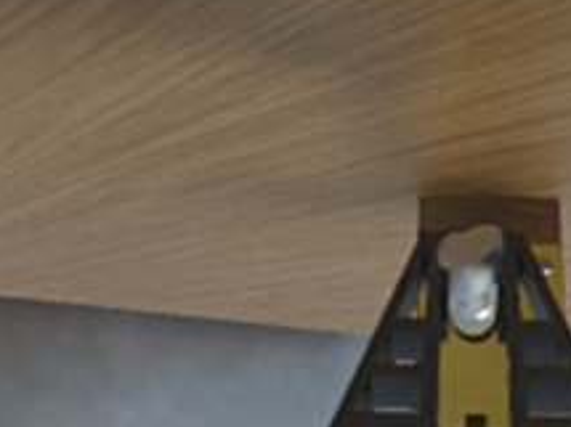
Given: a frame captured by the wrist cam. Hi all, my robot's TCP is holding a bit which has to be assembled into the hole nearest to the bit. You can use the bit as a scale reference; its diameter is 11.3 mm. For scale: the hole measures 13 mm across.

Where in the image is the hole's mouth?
(474, 317)

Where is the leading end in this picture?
(472, 311)

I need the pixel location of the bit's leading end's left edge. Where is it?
(455, 311)

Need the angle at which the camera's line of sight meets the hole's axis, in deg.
6°

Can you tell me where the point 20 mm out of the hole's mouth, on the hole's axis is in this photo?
(475, 309)

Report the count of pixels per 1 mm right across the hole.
3.6

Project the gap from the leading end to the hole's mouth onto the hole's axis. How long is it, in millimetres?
Can't tell exactly from nearly end-on: about 5 to 29 mm. A side view would settle it.

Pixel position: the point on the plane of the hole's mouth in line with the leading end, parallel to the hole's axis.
(472, 316)

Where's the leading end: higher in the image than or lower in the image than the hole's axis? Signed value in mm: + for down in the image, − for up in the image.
-0.3

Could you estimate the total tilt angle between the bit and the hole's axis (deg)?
0°
